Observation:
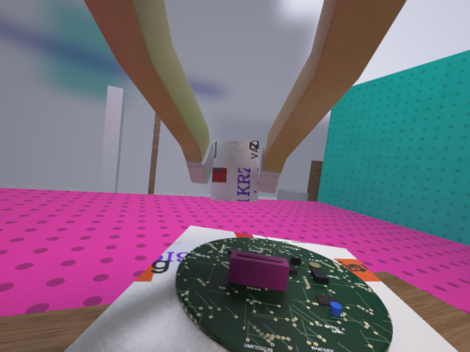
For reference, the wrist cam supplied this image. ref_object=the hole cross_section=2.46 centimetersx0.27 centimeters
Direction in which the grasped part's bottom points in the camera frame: [-0.04, 0.99, -0.16]
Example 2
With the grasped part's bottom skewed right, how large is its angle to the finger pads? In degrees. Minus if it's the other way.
+6
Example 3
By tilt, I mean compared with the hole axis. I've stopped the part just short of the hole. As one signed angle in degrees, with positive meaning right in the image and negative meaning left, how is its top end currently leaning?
-6°
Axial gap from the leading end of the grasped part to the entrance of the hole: 31.9 mm
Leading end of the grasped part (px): (234, 201)
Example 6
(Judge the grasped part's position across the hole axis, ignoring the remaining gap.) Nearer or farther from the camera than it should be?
nearer
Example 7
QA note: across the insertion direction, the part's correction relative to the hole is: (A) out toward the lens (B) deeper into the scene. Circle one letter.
B
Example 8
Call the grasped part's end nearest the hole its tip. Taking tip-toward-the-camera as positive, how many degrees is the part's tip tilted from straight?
13 degrees
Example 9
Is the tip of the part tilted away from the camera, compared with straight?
No
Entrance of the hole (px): (259, 258)
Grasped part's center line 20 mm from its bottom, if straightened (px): (238, 162)
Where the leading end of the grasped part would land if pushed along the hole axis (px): (226, 260)
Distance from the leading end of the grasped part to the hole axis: 19.7 mm
